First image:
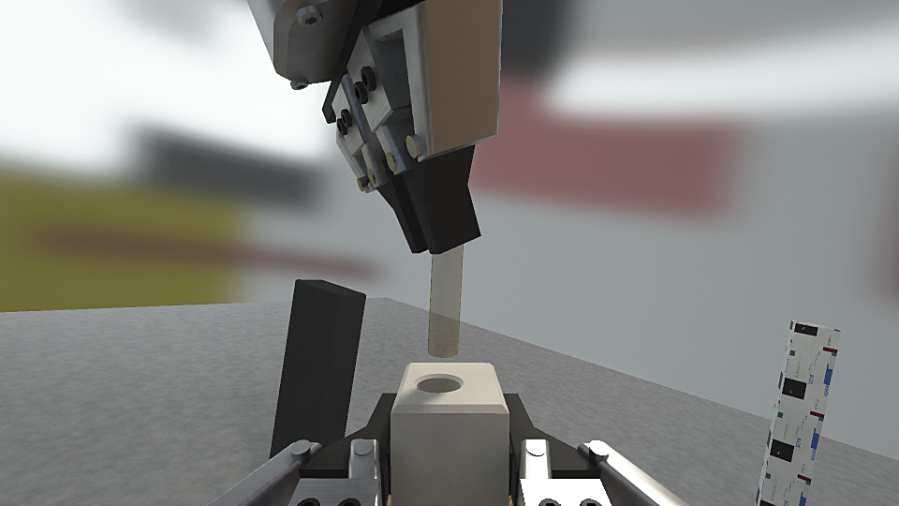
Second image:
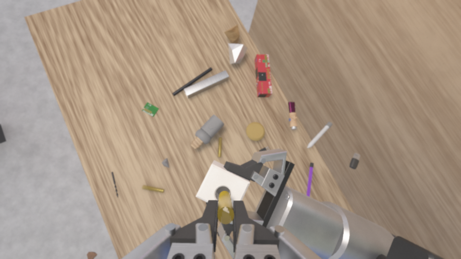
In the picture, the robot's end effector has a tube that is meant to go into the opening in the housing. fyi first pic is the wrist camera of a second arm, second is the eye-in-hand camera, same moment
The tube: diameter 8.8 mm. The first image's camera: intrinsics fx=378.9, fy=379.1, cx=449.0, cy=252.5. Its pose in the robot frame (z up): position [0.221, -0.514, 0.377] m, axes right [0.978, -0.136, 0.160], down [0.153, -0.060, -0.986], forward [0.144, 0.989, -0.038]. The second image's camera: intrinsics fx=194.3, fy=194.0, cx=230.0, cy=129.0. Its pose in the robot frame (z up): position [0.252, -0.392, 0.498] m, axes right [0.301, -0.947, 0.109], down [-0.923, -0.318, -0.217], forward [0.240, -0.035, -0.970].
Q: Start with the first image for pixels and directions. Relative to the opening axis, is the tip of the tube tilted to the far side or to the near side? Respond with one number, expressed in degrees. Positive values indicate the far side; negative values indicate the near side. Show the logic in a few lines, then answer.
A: If it were straight, the tube would be seen about 73° from end-on
It's seen about 74° from end-on
Its tail end leans 74 - 73 = 1° to the far side, so its tip points to the near side
Answer: -1
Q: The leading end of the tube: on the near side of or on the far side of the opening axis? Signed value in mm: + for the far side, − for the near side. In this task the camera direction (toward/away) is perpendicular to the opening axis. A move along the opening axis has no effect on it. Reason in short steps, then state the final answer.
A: The first image: tip at (442, 353), opening at (438, 382)
The second image: tip at (224, 196), opening at (223, 194)
Let g be the gap along the axis, d the offset away from the first image's camera, and s the offset to the right in the first image
s ≈ 1.2 mm
In the first image it looks 7.8 mm out along the axis: 0.93 g + 0.36 d = 7.8
In the second image it looks 1.2 mm across the axis (right is positive): -0.91 d + 0.42 s = 1.2
Solving: g = 8.7 mm, d = -0.8 mm
Answer: -0.8
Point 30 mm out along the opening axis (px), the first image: (438, 278)
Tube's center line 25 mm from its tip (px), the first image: (447, 266)
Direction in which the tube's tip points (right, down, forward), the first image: [-0.05, 1.00, 0.02]
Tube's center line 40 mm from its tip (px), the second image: (225, 212)
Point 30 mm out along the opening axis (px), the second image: (223, 206)
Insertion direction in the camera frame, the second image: [-0.04, 0.08, 1.00]
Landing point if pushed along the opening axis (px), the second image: (224, 193)
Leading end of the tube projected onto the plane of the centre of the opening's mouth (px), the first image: (442, 383)
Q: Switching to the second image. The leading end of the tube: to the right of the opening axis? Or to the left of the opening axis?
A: Right
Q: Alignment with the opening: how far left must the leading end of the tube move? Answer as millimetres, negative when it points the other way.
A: 1.2
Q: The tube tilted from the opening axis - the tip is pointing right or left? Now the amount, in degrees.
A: 0 degrees
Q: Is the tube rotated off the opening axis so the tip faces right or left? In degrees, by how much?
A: 0 degrees
